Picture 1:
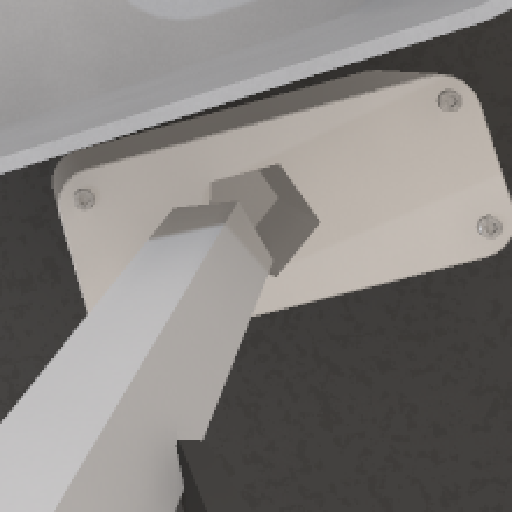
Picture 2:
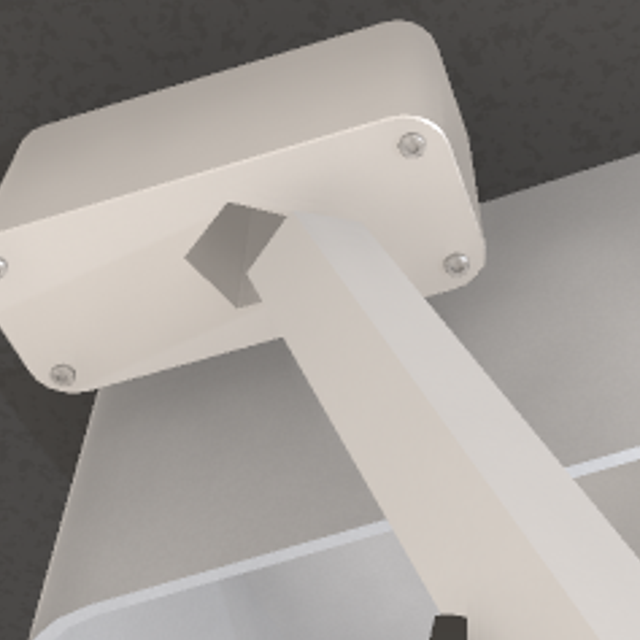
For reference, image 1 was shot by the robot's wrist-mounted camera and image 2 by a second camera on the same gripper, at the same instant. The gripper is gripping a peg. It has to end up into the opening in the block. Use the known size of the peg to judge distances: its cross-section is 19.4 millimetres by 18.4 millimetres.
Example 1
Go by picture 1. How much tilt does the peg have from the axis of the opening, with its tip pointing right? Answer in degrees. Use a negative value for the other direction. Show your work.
Tip at (216,246)
50 mm back along its center line: (154,352)
If it were straight, that would be at (289,319)
The difference has a component of 130.0 px left
At about 7.45 px/mm, that's 130.0 / 7.45 = 17.4 mm
Its back end leans asin(17.4 / 50) = 20° that way, so its tip points right
Answer: +20
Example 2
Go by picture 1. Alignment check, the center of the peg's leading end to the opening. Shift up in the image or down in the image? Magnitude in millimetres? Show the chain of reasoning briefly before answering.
Tip at (216,246), opening at (258,219)
Gap along the axis ≈ 7.1 mm
Pushed straight in, it lands at (208,239)
Its miss has a component of 20.8 px down in the image
Scale that way ≈ 5.24 px/mm
Offset = 20.8 / 5.24 = 4.0 mm
Answer: 4.0 mm up
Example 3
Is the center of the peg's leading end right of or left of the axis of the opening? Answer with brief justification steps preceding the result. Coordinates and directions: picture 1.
Tip at (216,246), opening at (258,219)
Gap along the axis ≈ 7.1 mm
Pushed straight in, it lands at (208,239)
Its miss has a component of 50.1 px left
Scale that way ≈ 5.36 px/mm
Offset = 50.1 / 5.36 = 9.3 mm
Answer: Left
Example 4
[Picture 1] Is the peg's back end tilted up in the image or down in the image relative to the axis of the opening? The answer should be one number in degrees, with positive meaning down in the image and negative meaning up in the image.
+7
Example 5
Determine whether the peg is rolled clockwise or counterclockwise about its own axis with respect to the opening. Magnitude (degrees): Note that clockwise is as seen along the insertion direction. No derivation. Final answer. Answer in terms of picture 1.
4 degrees clockwise
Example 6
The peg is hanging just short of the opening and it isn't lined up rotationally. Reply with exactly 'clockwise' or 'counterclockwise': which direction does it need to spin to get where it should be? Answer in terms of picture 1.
counterclockwise
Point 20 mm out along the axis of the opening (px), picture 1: (286,239)
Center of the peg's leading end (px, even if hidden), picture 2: (308,260)
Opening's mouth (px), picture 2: (254,256)
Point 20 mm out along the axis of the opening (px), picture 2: (243,337)
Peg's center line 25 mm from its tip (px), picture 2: (363,341)
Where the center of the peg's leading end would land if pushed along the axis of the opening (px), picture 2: (310,233)
